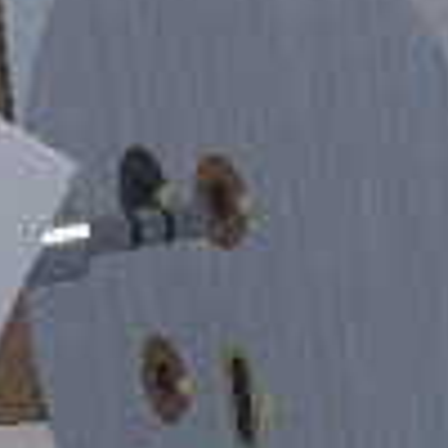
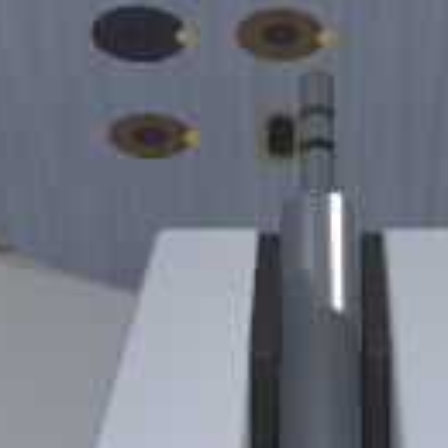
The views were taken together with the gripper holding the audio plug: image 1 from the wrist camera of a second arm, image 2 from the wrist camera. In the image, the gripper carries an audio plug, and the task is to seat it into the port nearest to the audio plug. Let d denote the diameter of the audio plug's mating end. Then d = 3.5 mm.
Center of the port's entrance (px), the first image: (220, 201)
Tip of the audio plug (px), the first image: (203, 217)
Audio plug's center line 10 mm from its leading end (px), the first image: (110, 233)
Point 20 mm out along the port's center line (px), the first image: (36, 233)
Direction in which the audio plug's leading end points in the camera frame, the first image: [0.91, -0.12, 0.41]
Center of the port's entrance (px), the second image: (280, 35)
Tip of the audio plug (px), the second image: (316, 76)
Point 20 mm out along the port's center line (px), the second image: (275, 223)
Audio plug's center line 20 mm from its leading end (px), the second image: (318, 274)
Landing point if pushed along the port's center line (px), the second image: (316, 38)
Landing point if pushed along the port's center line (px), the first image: (242, 210)
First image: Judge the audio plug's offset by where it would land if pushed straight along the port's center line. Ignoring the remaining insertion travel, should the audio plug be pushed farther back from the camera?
Yes.
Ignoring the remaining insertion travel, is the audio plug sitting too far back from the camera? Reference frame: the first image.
No.
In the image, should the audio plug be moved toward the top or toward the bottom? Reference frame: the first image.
Top
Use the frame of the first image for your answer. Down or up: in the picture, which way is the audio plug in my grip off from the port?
down
